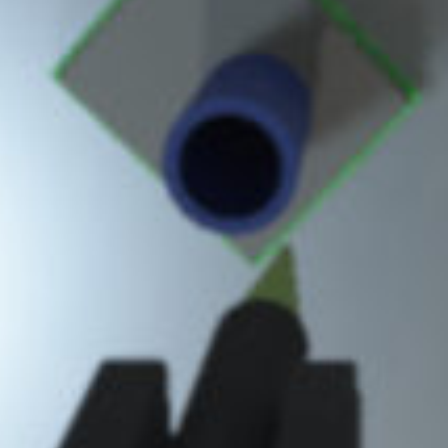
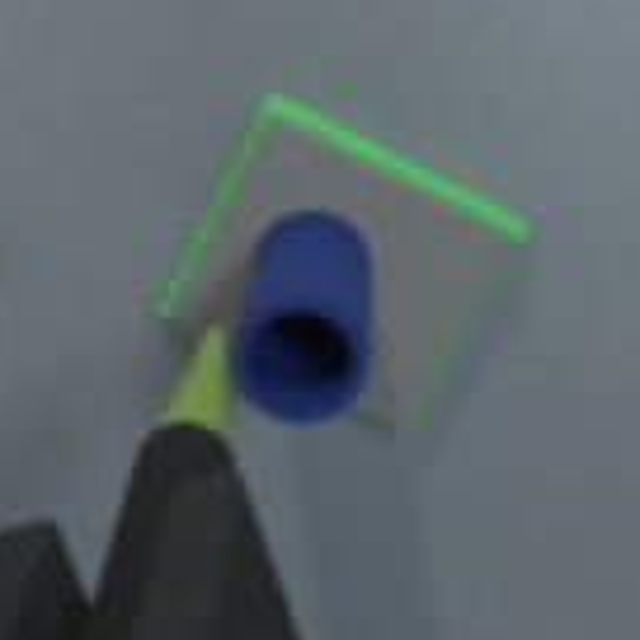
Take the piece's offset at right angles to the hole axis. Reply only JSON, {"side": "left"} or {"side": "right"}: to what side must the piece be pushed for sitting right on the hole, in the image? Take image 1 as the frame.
{"side": "left"}
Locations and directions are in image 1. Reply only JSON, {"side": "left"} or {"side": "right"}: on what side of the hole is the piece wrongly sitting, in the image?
{"side": "right"}
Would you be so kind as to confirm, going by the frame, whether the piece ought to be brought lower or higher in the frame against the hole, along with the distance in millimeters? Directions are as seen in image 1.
Higher, 9.4 mm
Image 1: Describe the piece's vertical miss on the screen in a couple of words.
Too far down
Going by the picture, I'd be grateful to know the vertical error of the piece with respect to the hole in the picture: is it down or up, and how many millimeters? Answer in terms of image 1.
Down, 9.4 mm
